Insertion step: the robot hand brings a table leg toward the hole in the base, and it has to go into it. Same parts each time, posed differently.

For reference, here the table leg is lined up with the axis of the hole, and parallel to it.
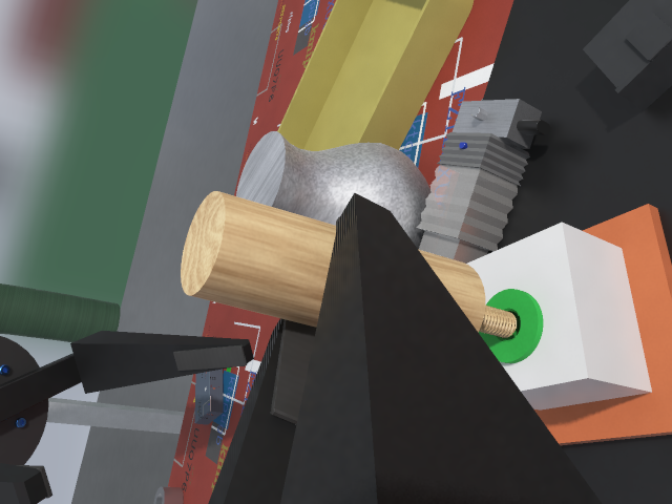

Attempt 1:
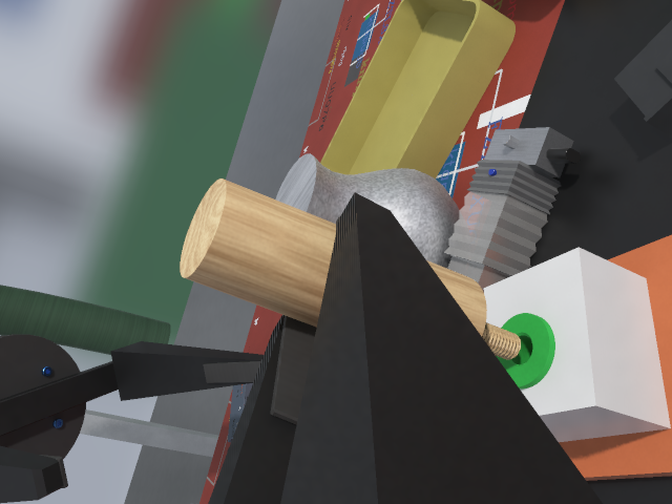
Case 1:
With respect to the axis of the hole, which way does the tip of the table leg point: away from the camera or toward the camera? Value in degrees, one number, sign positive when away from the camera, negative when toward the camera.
+2.5
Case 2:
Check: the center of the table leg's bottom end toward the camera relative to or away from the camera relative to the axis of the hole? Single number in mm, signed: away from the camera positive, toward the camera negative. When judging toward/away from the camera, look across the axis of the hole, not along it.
0
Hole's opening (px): [519, 349]

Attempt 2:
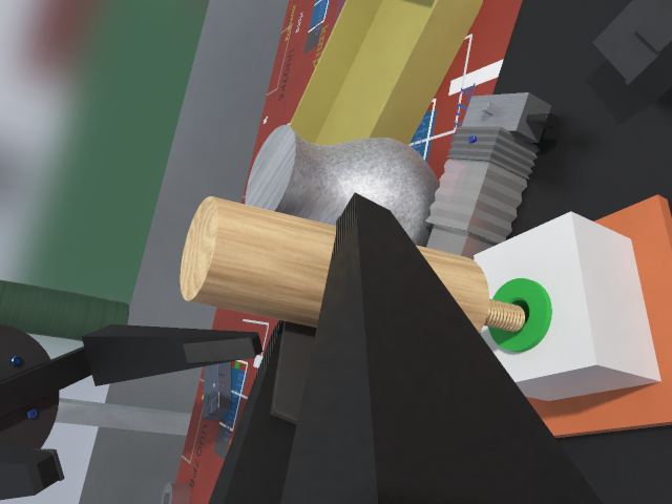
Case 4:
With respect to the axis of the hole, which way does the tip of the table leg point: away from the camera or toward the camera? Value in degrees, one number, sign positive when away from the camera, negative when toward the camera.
-1.4
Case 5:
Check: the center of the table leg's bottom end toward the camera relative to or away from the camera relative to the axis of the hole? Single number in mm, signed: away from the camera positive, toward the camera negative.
-2
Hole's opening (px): [515, 313]

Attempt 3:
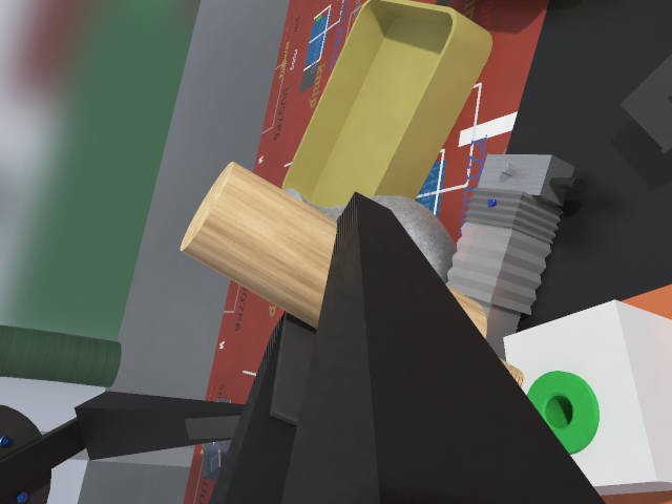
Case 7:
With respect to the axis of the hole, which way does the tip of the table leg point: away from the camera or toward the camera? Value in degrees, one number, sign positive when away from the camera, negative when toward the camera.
-7.5
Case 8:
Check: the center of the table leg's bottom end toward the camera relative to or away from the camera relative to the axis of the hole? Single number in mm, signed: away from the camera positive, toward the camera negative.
+8
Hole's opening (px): [557, 411]
